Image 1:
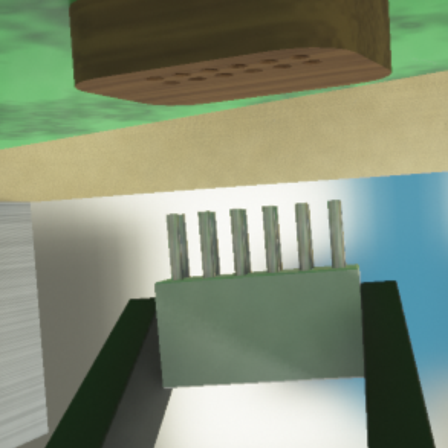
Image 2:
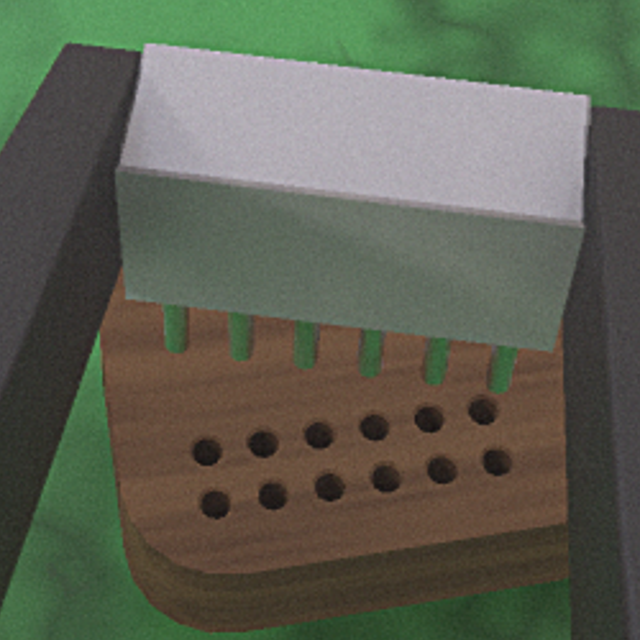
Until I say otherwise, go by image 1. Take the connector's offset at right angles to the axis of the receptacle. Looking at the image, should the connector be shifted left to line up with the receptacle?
Yes
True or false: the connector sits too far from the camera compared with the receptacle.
False
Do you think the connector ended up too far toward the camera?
Yes
